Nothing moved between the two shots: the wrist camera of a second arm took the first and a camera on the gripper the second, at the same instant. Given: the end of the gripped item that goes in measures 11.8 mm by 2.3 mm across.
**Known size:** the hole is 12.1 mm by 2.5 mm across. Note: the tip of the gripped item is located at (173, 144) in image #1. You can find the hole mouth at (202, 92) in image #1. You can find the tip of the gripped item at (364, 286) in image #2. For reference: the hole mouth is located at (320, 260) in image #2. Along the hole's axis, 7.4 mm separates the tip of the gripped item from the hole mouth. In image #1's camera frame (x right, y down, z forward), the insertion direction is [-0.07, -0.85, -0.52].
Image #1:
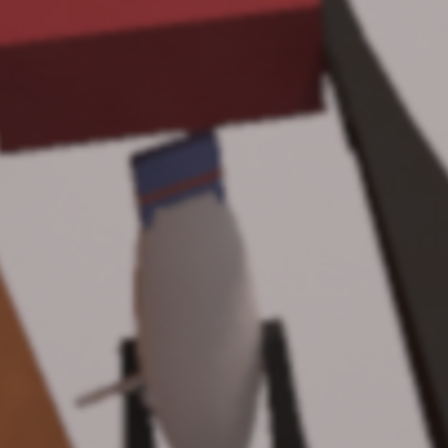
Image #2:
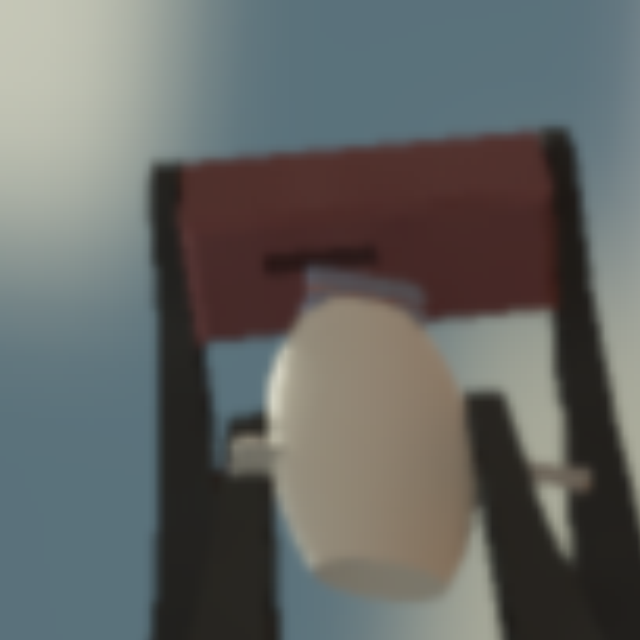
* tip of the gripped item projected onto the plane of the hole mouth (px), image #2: (360, 253)

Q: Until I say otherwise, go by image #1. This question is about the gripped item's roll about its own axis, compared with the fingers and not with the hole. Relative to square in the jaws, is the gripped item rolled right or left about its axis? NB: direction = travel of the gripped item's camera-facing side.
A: right
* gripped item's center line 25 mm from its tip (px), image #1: (191, 276)
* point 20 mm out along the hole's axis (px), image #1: (215, 220)
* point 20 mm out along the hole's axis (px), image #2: (327, 352)

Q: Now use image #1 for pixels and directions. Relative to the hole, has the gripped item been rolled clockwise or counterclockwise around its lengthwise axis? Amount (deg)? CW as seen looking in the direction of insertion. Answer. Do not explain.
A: 15.8° clockwise

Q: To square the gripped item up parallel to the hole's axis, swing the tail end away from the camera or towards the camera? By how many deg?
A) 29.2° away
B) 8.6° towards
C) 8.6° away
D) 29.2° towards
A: B

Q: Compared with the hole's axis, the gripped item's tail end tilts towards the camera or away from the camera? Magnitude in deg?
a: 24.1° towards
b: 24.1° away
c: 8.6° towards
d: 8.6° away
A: d
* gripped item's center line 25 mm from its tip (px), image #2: (369, 374)
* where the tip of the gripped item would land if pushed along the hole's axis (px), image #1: (167, 95)

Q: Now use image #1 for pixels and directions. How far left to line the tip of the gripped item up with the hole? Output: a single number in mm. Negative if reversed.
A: -4.3

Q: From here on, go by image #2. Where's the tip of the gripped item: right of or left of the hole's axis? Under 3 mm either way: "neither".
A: right

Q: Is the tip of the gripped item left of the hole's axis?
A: no

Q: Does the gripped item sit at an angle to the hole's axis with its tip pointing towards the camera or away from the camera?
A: away

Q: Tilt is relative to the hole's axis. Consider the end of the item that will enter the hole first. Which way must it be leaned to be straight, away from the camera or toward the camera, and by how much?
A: Toward the camera, 8.5°
